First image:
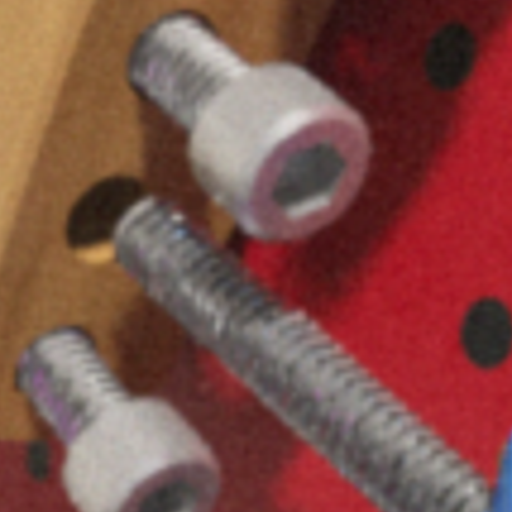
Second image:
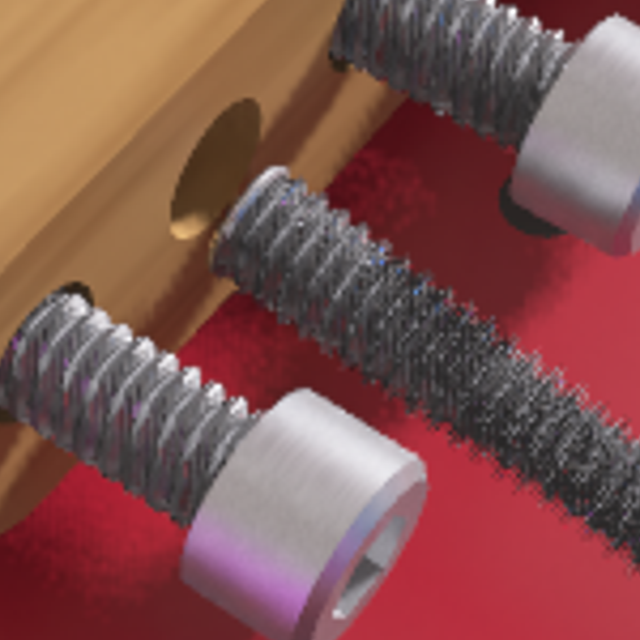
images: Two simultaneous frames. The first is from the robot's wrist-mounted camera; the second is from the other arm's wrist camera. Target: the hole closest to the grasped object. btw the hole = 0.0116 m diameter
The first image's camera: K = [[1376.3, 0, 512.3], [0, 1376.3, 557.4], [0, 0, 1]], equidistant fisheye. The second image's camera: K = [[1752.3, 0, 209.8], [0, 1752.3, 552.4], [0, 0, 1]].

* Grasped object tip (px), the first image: (145, 230)
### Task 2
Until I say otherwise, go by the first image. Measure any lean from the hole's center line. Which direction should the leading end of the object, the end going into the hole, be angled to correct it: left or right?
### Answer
right
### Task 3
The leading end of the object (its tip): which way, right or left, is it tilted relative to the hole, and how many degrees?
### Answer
Left, 4°
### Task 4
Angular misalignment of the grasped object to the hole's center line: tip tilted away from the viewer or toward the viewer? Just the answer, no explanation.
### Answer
Toward
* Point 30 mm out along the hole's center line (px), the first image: (241, 365)
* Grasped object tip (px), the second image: (243, 216)
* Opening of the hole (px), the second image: (216, 169)
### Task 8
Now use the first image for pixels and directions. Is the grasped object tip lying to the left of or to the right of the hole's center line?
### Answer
Right
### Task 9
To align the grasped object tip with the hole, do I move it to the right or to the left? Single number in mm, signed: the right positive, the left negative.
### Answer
-2.0
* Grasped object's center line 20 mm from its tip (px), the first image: (250, 327)
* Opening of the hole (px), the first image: (109, 218)
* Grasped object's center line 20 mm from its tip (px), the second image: (455, 370)
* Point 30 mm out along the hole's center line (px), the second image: (560, 372)
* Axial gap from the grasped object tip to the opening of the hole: 2.6 mm
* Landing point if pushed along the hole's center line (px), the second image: (215, 200)
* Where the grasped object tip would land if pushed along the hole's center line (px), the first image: (135, 219)
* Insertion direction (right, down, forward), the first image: [-0.62, -0.65, 0.44]
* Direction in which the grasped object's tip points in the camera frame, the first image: [-0.70, -0.64, 0.32]
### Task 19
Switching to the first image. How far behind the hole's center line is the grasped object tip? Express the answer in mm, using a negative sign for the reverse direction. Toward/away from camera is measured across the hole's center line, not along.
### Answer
2.9
